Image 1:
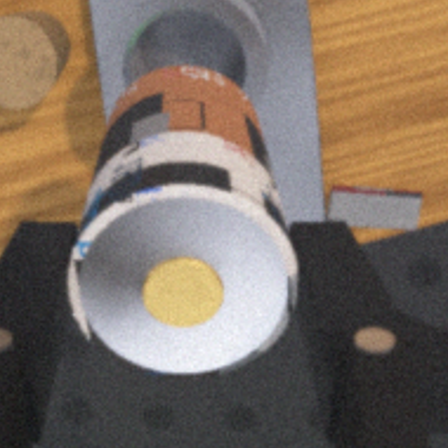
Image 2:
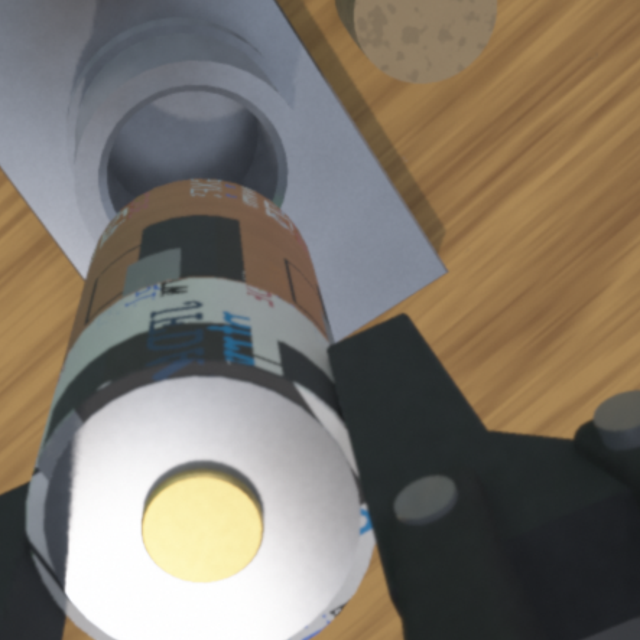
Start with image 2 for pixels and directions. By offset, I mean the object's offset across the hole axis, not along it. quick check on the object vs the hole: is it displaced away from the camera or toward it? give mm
toward the camera, 2 mm
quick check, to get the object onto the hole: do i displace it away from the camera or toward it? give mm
away from the camera, 2 mm
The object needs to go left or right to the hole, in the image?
Right
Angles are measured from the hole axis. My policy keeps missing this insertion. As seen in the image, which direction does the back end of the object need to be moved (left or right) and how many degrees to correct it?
Right, 5 degrees
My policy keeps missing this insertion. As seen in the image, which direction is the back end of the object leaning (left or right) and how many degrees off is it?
Left, 5 degrees
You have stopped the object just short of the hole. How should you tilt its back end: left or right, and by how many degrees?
Right, 5°
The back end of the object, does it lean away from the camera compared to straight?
No
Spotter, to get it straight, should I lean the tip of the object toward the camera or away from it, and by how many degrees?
Toward the camera, 3°
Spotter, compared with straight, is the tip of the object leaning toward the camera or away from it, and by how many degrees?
Away from the camera, 3°
